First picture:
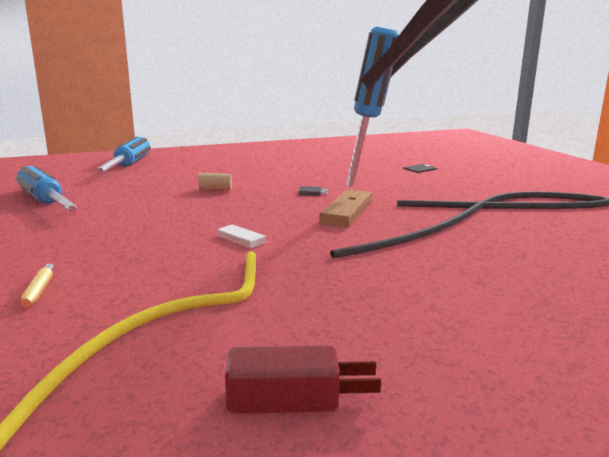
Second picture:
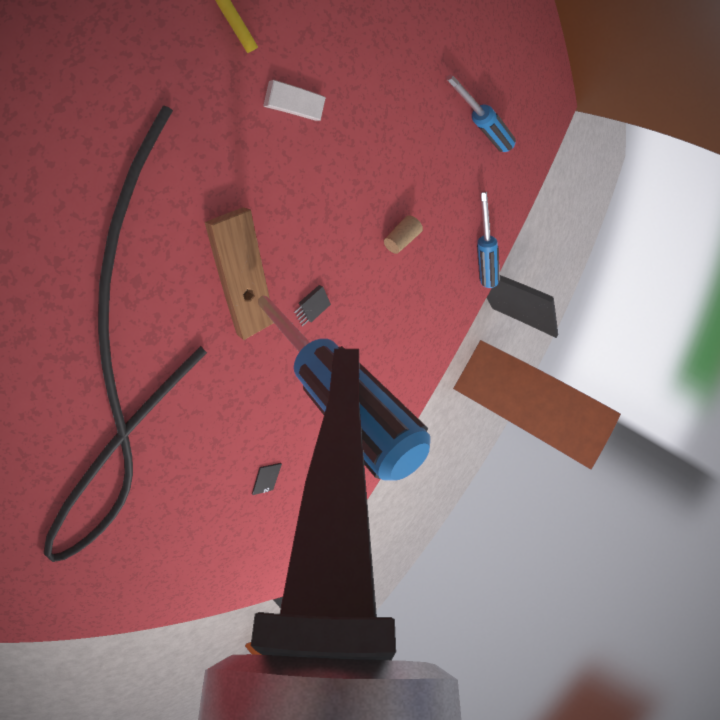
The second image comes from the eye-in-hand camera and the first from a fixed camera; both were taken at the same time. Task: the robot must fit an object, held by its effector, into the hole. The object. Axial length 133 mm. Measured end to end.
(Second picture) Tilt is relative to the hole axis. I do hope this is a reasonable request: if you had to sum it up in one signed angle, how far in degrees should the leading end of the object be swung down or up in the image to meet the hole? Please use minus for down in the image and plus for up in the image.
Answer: -9°
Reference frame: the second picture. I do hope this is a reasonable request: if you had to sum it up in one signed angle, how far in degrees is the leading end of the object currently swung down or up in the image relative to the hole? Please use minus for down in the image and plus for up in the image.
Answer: +9°
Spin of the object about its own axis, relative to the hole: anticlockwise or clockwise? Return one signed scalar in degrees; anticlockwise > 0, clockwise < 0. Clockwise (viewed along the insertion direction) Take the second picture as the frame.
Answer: -6
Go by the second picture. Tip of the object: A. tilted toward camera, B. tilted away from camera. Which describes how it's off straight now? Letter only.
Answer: B
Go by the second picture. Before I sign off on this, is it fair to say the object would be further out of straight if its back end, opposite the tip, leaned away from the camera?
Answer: No
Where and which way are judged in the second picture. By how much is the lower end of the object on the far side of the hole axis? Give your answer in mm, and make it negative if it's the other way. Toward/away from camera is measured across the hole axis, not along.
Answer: 2
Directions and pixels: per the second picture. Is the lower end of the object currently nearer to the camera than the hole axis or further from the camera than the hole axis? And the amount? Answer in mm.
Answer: 2 mm further
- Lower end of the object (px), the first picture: [349, 185]
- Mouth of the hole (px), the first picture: [352, 198]
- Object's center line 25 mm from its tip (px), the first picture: [356, 158]
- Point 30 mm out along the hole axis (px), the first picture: [353, 165]
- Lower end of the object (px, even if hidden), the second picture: [262, 300]
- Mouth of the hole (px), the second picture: [249, 295]
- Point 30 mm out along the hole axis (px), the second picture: [276, 312]
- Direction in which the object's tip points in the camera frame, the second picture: [-0.56, -0.53, 0.64]
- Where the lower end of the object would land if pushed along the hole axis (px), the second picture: [253, 294]
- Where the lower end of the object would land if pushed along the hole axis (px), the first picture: [349, 197]
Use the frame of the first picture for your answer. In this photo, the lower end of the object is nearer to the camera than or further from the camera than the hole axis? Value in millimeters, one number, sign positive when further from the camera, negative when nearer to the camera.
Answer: 2
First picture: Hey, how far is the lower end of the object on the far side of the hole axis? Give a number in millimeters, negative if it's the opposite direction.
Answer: 2
